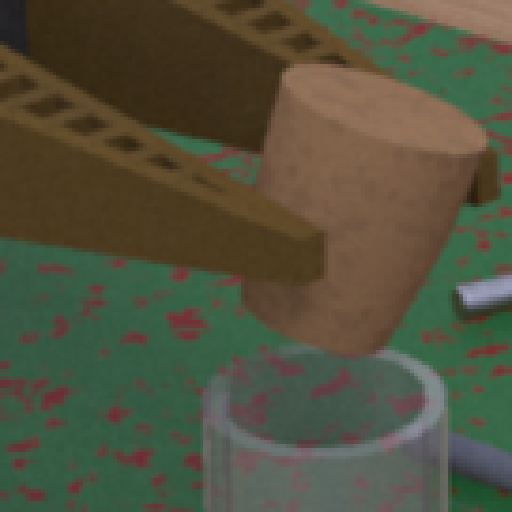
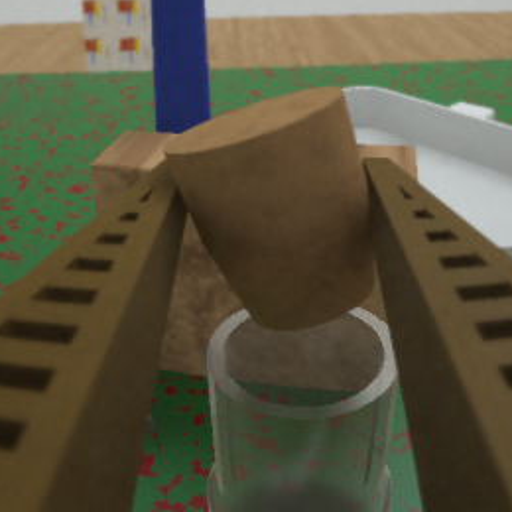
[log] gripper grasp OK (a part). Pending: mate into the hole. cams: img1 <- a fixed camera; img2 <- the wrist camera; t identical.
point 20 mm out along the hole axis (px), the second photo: [305, 256]
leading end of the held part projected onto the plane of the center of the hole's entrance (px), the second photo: [311, 352]
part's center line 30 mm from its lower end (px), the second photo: [255, 126]
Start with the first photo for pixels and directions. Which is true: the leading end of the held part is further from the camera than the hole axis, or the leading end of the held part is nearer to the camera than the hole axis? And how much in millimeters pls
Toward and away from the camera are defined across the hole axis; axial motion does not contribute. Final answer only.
nearer, 0.7 mm
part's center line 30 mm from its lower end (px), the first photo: [382, 116]
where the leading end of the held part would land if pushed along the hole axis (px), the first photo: [316, 400]
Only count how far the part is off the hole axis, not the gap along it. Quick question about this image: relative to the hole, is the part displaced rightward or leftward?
It's displaced leftward.
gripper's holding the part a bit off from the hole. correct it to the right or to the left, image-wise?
to the right
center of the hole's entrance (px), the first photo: [324, 398]
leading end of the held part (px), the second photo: [313, 295]
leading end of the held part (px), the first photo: [314, 318]
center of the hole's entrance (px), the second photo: [303, 351]
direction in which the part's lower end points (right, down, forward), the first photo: [-0.31, 0.93, 0.19]
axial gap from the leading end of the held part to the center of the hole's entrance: 12.4 mm
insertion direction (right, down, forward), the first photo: [0.02, 0.95, 0.30]
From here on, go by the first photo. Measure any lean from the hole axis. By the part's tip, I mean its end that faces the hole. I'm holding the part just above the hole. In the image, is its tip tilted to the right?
No
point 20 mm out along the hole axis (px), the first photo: [321, 265]
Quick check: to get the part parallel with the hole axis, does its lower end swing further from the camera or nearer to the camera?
further
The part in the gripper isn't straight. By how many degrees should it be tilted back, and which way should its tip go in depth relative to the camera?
5.5°, tip away from the camera
